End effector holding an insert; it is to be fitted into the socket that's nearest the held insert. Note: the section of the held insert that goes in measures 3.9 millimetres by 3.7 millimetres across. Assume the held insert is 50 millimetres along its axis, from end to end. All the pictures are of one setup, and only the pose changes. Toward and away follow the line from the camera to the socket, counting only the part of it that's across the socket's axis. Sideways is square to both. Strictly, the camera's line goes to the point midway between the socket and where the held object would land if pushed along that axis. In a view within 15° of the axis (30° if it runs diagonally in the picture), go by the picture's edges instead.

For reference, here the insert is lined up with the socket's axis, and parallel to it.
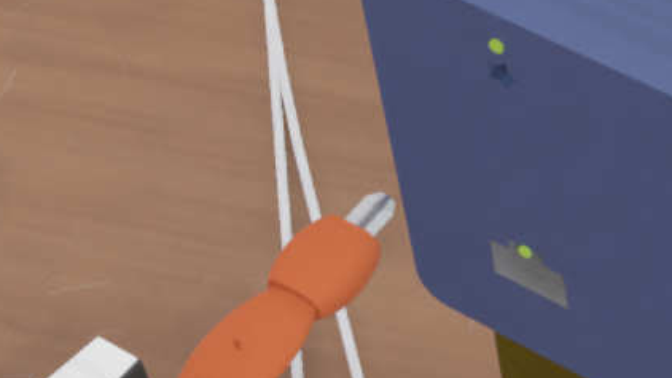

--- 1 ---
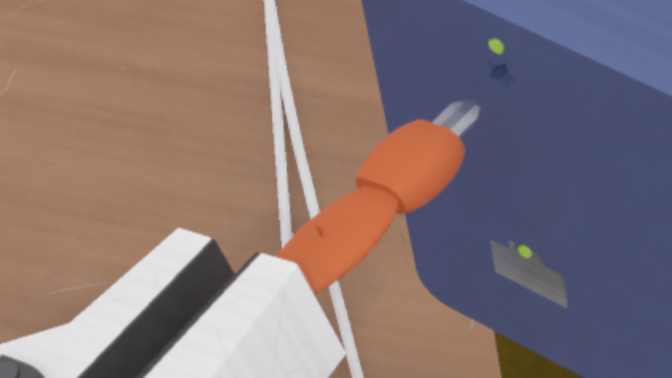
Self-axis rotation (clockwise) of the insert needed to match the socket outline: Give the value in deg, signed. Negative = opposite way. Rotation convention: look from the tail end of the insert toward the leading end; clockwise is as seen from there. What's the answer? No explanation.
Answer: 14

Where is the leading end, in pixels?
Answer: [473, 105]

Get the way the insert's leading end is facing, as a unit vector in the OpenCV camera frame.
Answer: [0.57, -0.65, 0.50]

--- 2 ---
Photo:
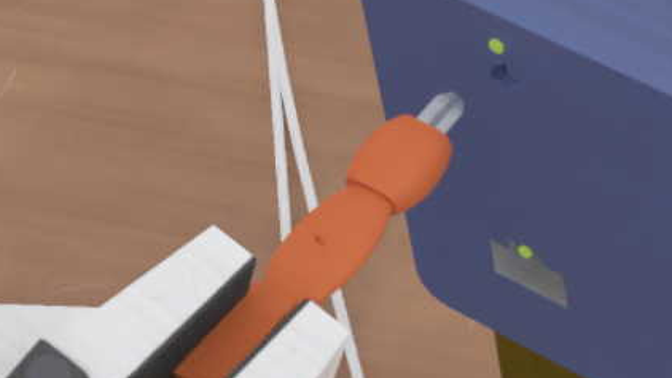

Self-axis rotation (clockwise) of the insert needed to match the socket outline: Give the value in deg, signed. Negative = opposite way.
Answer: 1

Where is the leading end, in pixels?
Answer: [456, 97]

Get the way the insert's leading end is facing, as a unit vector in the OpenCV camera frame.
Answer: [0.53, -0.72, 0.46]

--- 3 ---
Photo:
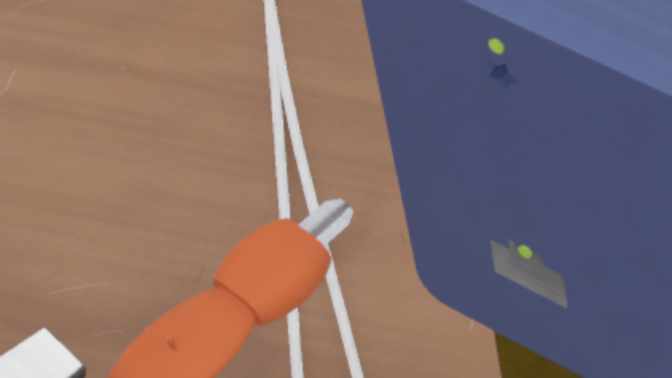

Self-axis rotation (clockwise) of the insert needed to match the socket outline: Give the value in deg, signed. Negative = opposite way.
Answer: -3

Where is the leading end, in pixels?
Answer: [346, 205]

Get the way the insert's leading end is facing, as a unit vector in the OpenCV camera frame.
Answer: [0.63, -0.64, 0.43]

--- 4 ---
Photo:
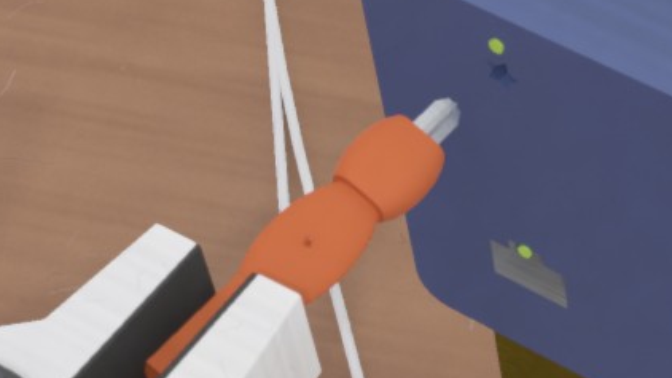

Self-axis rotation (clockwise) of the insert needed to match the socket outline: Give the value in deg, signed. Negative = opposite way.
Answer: -22

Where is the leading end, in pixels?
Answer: [453, 105]

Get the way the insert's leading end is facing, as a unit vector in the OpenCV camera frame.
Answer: [0.57, -0.66, 0.49]
